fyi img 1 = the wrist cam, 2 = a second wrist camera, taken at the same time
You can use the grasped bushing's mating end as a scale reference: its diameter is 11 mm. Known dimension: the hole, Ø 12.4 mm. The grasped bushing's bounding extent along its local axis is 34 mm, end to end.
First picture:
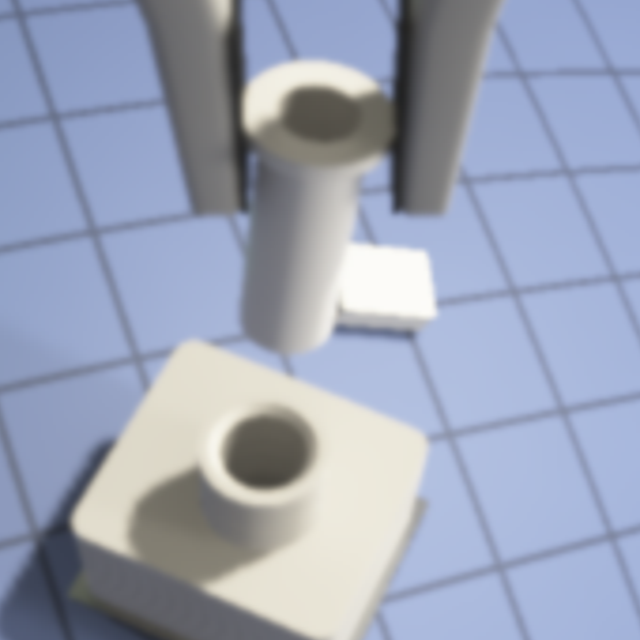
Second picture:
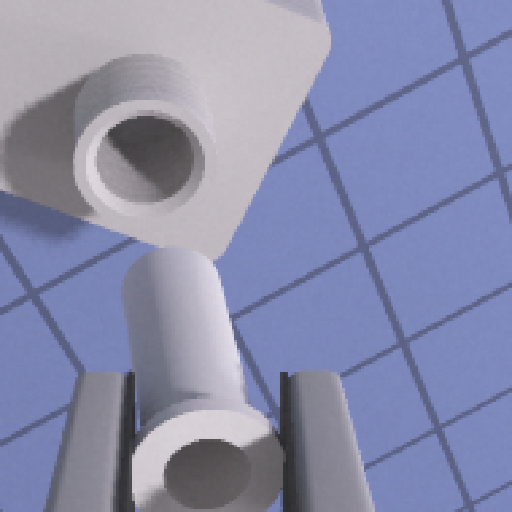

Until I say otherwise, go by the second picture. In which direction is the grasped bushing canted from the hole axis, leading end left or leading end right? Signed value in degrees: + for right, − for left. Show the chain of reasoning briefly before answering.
Leading end at (171, 289)
30 mm back along its center line: (202, 450)
If it were straight, that would be at (183, 452)
The difference has a component of 18.7 px right
At about 10.5 px/mm, that's 18.7 / 10.5 = 1.8 mm
Its tail end leans asin(1.8 / 30) = 3° that way, so its leading end points left
=> -3

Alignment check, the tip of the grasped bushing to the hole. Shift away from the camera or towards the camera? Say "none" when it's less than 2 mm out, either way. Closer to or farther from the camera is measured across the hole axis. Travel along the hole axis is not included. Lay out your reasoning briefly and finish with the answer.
The second picture: leading end at (171, 289), hole at (145, 165)
The first picture: leading end at (285, 317), hole at (263, 447)
Let g be the gap along the axis, d the offset away from the second picture's camera, and s the offset to the right in the second picture
s ≈ 2.0 mm
In the second picture it looks 13.8 mm out along the axis: 0.45 g + 0.89 d - 0.01 s = 13.8
In the first picture it looks 15.5 mm out along the axis: 0.51 g - 0.86 d + 0.04 s = 15.5
Solving: g = 30.5 mm, d = 0.1 mm
=> none

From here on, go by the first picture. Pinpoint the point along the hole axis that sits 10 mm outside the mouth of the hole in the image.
(265, 408)

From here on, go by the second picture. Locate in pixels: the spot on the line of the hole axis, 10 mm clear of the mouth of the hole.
(147, 202)

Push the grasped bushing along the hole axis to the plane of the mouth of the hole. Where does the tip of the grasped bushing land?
(161, 165)

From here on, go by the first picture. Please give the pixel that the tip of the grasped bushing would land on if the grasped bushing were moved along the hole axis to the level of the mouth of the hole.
(278, 448)
